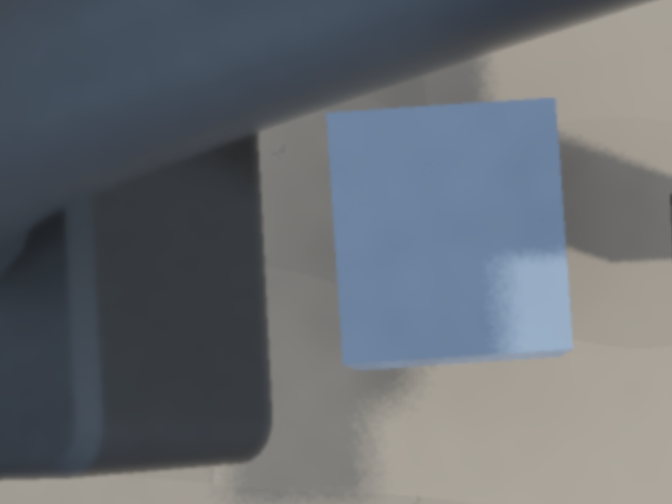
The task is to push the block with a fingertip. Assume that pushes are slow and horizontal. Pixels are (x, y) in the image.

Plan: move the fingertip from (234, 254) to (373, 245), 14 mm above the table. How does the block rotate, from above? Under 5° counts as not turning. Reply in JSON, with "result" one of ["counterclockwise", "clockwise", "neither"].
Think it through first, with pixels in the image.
In the image, it goes mostly right.
The center of mass is at (450, 242).
The push's line passes through the center of mass.
Pushing right, through the center of mass, slides it with almost no turn.
Answer: {"result": "neither"}
